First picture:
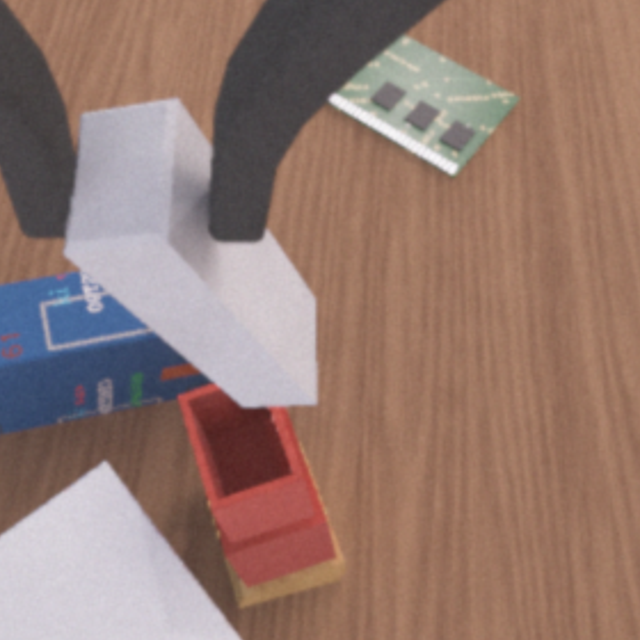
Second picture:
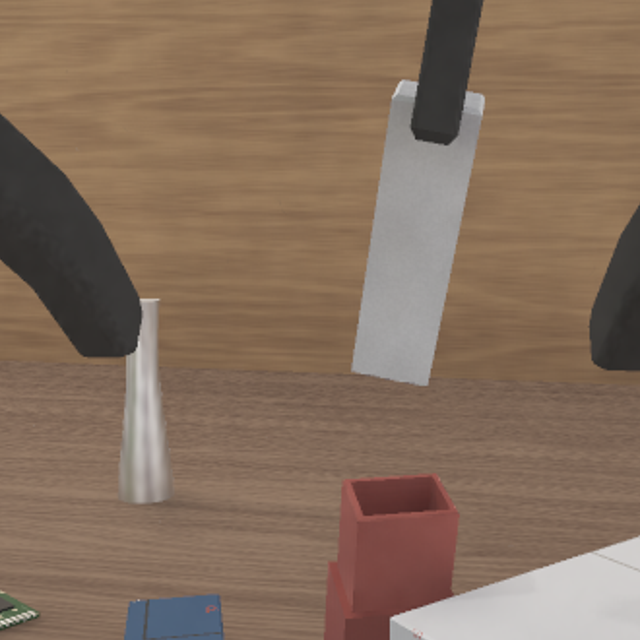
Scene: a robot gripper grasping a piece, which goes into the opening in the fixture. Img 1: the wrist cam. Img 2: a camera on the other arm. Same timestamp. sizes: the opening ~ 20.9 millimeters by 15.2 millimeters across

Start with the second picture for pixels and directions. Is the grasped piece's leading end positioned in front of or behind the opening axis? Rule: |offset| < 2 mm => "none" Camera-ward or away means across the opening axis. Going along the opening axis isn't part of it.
behind
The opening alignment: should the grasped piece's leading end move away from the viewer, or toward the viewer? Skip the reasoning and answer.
toward
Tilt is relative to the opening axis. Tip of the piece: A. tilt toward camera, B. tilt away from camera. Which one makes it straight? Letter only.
A
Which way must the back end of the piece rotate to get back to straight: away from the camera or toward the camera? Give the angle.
Away from the camera, 10°
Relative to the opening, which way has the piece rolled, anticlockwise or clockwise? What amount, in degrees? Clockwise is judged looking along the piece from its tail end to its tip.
21° clockwise
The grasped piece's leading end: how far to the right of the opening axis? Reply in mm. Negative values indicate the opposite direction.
-4.2
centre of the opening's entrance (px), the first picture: (238, 435)
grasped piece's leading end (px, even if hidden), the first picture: (281, 354)
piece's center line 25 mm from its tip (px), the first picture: (235, 302)
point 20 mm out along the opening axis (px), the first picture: (222, 398)
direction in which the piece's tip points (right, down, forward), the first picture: [0.37, 0.43, 0.82]
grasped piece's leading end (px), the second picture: (392, 367)
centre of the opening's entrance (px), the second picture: (399, 495)
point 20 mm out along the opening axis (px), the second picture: (405, 420)
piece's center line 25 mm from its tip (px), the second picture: (408, 276)
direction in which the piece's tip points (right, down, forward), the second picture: [-0.14, 0.84, 0.52]
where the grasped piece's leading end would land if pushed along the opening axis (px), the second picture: (384, 469)
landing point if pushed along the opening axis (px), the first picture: (296, 411)
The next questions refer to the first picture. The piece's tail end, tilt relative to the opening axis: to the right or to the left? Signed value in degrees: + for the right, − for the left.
-11
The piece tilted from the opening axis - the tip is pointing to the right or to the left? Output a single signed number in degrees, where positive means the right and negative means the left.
+11
